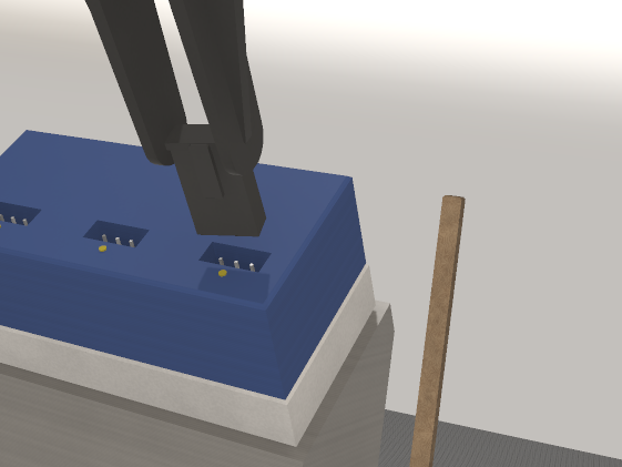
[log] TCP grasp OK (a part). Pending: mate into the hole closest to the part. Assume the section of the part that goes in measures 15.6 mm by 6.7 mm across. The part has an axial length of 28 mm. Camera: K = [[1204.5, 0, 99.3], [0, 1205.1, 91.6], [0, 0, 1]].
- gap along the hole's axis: 7.0 mm
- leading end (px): (232, 227)

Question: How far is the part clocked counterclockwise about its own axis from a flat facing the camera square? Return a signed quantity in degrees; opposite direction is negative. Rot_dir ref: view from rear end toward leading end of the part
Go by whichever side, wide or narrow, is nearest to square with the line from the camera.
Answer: -27

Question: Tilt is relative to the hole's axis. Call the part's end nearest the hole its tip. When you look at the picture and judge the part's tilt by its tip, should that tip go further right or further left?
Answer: The tip should go further left.

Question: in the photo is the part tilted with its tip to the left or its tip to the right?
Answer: right
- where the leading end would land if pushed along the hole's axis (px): (237, 250)
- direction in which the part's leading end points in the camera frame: [0.28, 0.81, 0.51]

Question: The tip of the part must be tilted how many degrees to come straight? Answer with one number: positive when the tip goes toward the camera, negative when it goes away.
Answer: +2°

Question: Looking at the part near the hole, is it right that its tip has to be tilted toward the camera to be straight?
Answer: Yes
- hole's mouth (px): (234, 256)

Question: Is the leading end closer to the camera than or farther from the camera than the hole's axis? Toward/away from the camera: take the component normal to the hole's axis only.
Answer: farther
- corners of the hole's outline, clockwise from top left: (212, 241), (271, 253), (258, 272), (198, 260)
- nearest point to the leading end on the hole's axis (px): (229, 233)

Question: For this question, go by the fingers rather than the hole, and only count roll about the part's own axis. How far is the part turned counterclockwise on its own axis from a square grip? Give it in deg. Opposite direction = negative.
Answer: 10
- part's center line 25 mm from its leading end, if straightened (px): (212, 141)

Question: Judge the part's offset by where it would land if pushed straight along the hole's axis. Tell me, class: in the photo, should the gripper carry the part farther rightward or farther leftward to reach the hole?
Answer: It should carry it farther leftward.
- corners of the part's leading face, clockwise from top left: (205, 217), (266, 218), (259, 237), (197, 235)

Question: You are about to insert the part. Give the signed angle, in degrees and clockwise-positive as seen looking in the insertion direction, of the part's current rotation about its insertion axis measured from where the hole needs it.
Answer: -10°

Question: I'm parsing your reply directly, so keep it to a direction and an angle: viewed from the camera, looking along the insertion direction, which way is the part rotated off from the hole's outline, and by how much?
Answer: counterclockwise 10°
